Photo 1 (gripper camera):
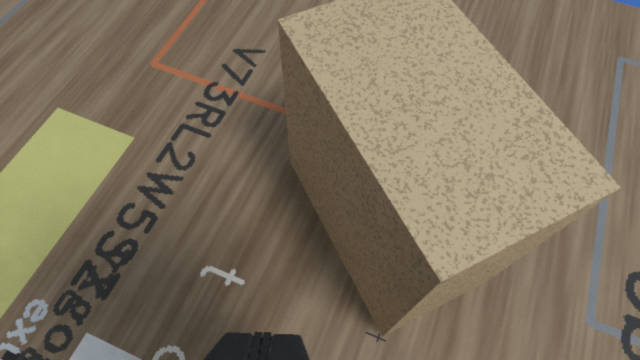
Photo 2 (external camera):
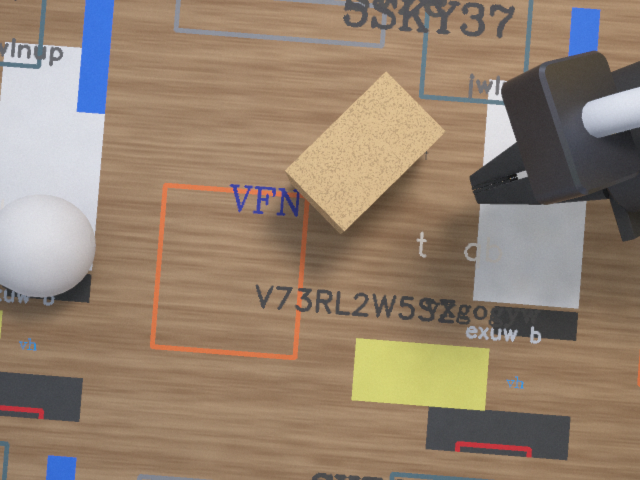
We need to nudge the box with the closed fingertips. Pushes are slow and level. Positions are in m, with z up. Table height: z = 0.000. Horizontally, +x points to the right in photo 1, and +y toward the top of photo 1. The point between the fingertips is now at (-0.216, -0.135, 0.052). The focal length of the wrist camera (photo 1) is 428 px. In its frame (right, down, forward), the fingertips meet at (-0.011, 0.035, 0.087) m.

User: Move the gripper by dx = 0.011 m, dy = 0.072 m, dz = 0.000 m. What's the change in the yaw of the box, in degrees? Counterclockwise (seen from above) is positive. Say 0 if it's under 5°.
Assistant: -17

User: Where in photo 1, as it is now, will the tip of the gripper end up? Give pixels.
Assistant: (318, 76)

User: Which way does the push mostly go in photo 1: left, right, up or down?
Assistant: up

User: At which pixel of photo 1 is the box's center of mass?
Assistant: (401, 170)

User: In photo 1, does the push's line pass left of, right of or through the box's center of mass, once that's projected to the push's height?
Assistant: Left of it
